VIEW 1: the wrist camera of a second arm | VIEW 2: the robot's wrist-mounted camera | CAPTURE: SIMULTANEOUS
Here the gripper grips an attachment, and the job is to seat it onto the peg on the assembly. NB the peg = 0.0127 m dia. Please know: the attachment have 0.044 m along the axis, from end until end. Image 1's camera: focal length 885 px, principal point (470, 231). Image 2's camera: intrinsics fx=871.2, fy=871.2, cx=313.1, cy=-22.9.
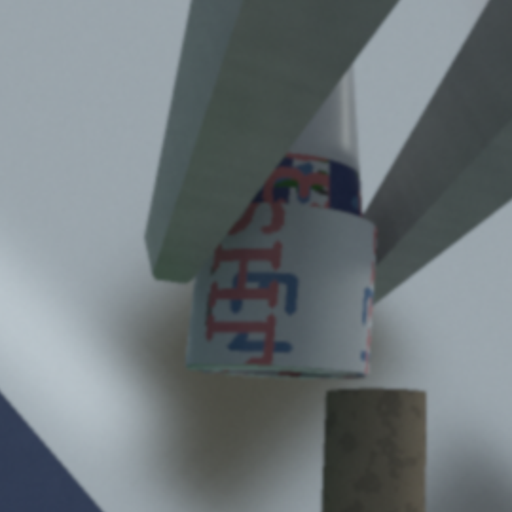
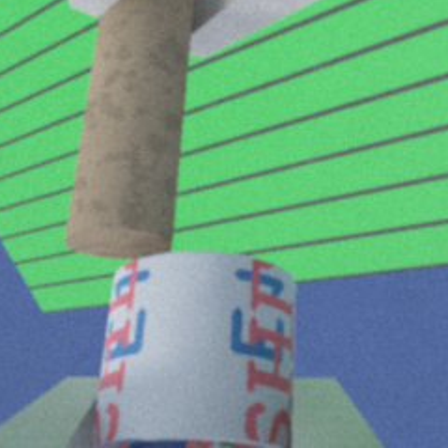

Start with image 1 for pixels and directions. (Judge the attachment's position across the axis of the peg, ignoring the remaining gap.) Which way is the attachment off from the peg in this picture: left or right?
left

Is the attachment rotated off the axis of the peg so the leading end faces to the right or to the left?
left

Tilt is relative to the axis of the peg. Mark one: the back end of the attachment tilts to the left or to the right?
right

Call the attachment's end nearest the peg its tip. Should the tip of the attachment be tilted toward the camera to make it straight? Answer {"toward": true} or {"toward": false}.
{"toward": true}

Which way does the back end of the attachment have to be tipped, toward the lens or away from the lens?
Away from the lens
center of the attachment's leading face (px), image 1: (278, 373)
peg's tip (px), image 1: (376, 392)
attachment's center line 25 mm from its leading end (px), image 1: (294, 182)
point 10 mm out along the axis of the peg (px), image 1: (378, 313)
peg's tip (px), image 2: (119, 244)
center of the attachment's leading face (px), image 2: (206, 280)
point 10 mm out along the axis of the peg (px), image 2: (108, 333)
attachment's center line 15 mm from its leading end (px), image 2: (195, 412)
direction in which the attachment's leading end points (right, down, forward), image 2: [0.00, -0.81, 0.59]
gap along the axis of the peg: 2 mm
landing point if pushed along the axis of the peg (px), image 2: (207, 262)
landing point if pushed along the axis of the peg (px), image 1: (277, 391)

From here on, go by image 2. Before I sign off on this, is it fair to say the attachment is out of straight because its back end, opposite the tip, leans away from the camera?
No

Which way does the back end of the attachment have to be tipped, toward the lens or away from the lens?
Away from the lens
